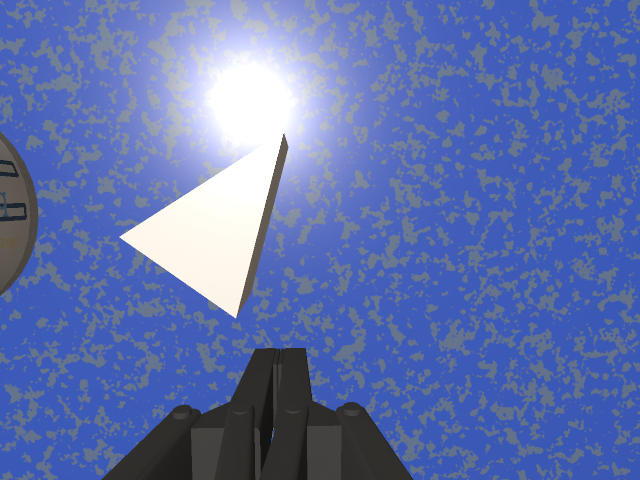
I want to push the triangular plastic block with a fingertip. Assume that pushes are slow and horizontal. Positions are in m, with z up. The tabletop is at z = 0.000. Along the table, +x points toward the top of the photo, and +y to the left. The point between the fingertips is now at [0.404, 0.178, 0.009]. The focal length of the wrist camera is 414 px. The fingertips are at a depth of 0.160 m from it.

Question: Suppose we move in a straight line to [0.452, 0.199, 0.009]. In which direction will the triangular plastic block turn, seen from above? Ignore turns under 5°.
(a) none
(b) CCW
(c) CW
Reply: c
